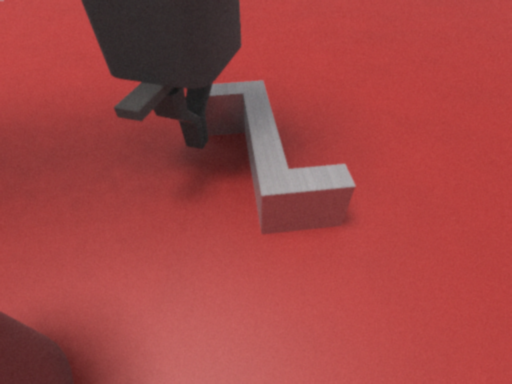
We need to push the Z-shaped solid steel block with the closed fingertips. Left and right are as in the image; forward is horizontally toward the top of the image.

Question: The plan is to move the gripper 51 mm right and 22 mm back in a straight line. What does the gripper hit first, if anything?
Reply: The Z-shaped solid steel block
